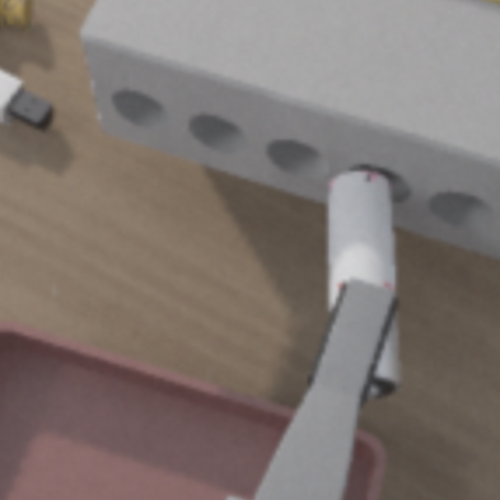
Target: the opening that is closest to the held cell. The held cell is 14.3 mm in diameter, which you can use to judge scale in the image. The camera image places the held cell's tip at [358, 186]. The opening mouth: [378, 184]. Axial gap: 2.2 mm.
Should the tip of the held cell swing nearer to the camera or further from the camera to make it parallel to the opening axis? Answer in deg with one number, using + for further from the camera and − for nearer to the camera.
-4

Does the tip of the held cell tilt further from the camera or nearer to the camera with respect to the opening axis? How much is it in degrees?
Further, 4 deg

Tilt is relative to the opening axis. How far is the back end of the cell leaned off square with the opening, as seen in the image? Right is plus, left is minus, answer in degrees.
18°

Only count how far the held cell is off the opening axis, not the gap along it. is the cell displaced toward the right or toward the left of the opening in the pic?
toward the left

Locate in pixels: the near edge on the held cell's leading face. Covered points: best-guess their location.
[363, 170]

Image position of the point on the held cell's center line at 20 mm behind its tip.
[361, 262]

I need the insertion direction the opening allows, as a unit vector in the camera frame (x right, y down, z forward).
[0.35, -0.86, 0.37]

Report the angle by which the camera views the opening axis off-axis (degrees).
60 deg

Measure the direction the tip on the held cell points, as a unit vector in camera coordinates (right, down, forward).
[0.03, -0.89, 0.45]

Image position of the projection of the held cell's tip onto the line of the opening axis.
[375, 192]

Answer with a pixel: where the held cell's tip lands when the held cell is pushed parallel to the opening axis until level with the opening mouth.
[361, 178]

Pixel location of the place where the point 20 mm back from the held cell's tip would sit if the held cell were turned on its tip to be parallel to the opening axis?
[332, 260]

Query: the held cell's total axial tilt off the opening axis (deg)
19 deg
